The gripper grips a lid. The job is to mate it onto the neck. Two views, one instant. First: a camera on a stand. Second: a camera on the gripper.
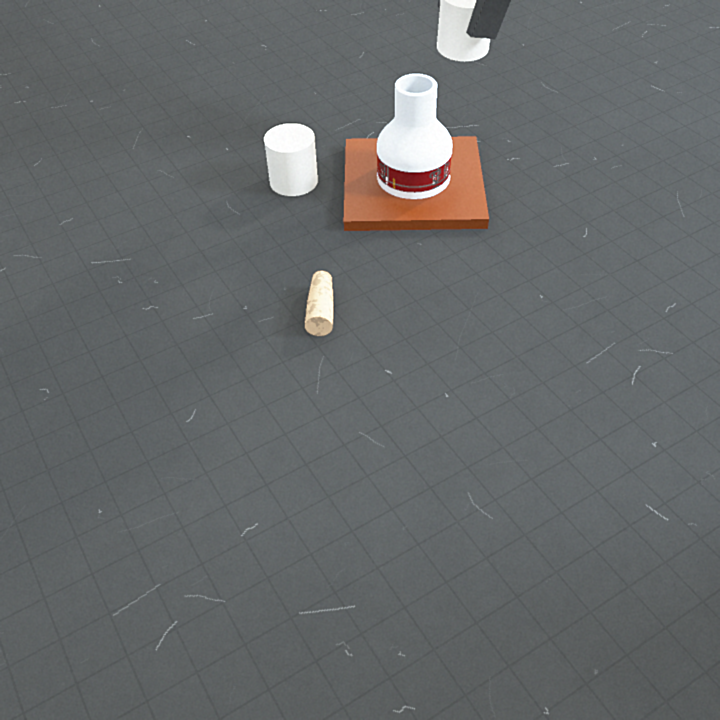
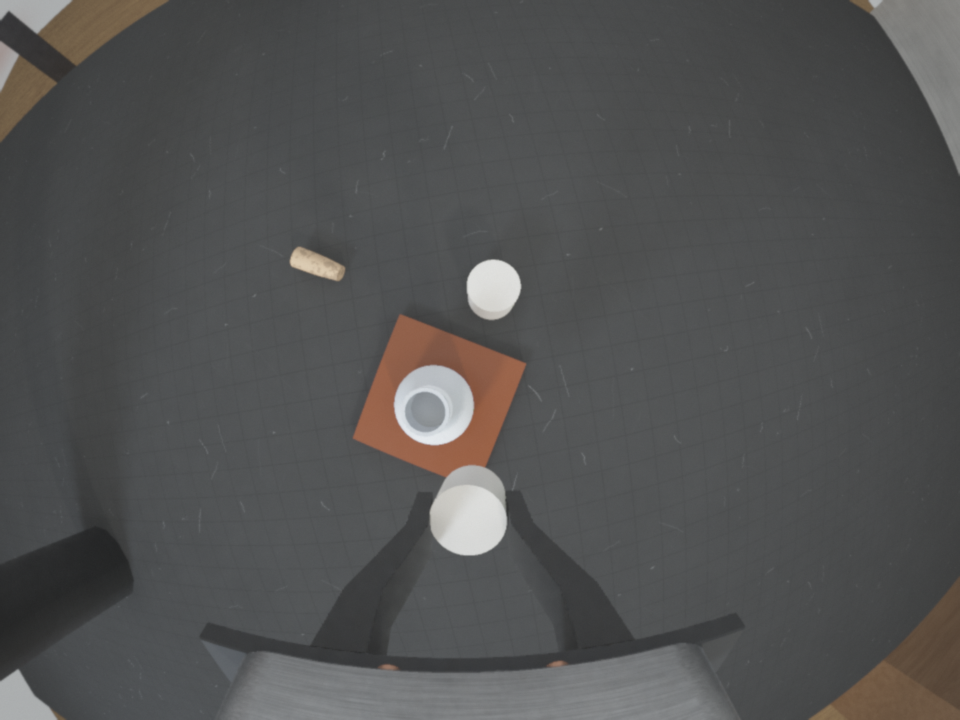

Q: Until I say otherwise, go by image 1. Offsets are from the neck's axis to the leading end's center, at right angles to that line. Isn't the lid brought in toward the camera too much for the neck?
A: No
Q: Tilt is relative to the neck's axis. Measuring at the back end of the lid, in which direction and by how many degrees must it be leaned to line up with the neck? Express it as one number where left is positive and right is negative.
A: +2°
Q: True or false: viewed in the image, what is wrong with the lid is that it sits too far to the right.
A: True
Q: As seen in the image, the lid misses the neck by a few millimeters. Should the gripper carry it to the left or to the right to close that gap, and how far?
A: To the left, 22 mm
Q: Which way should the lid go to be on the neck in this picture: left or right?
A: left
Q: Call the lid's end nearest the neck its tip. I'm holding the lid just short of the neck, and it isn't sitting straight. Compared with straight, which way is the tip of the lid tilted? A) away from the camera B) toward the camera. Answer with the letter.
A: A
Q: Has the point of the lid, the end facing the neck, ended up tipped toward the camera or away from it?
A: Away from it
